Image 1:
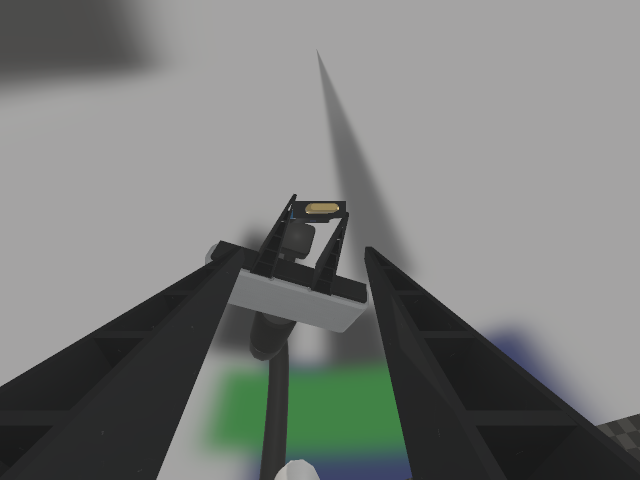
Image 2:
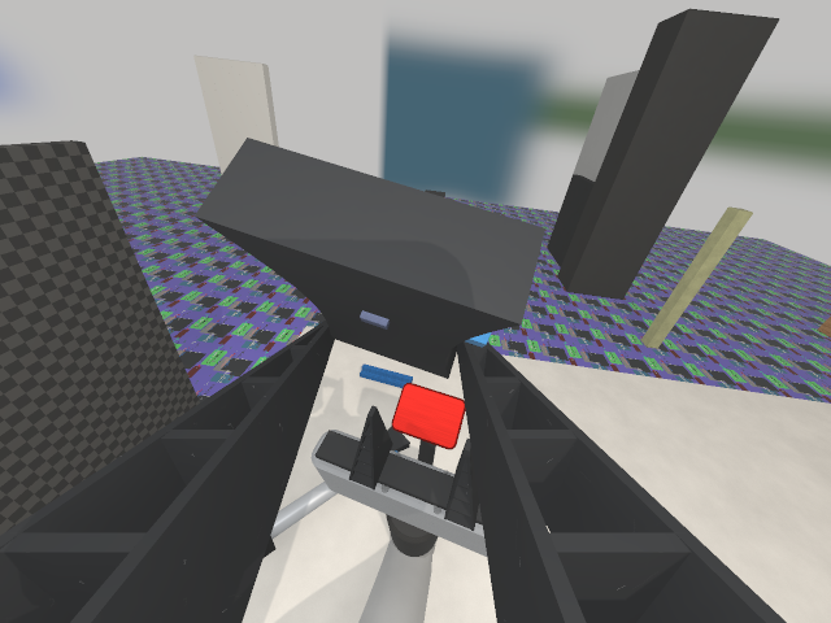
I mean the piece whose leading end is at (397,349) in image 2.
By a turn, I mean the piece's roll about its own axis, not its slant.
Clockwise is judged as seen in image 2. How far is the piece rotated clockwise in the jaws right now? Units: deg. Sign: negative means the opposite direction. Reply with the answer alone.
19
